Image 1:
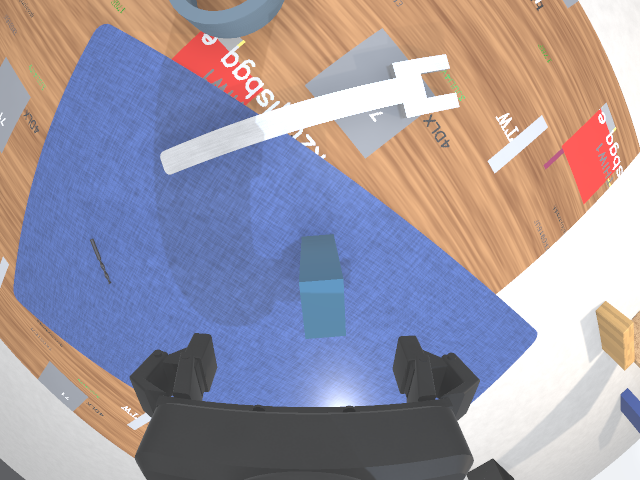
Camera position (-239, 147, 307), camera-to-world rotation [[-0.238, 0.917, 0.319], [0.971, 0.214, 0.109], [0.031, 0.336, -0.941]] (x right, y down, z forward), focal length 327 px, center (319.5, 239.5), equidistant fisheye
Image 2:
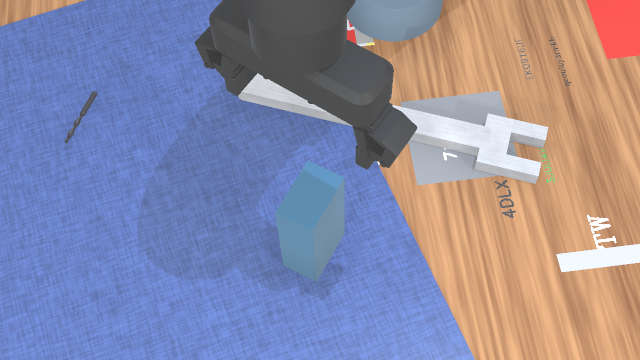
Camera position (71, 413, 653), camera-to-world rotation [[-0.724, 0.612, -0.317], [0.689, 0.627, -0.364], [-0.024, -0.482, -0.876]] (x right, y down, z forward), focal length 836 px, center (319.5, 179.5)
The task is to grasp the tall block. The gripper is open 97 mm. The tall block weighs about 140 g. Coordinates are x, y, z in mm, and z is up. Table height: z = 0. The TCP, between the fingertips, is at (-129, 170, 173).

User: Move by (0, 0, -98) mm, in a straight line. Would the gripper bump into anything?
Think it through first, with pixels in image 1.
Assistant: Path of the gripper's tip: (304, 355) to (305, 275)
Height above the table: 173 mm to 75 mm
Nothing is in the way.
Answer: No
